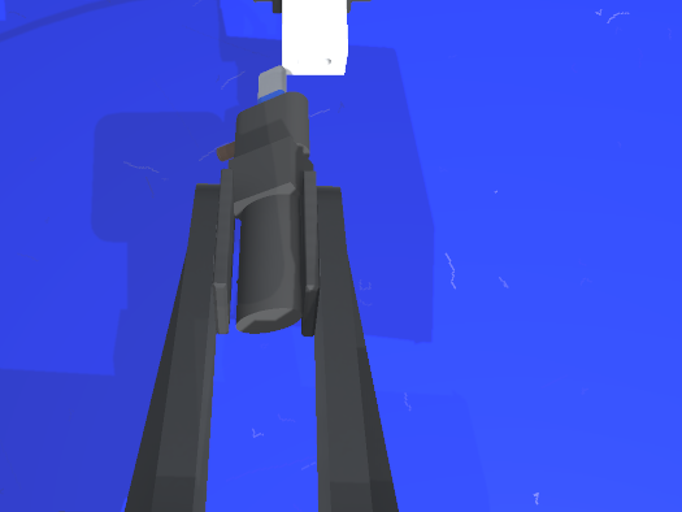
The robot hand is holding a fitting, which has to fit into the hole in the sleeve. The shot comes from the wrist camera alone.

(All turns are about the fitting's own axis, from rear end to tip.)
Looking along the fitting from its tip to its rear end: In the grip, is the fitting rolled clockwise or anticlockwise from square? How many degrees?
clockwise, 31°

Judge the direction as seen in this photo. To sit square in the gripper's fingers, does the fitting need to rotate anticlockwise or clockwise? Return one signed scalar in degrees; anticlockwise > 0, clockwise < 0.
-31

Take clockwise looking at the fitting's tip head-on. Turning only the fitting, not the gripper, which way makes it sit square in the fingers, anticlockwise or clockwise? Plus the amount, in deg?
anticlockwise, 31°
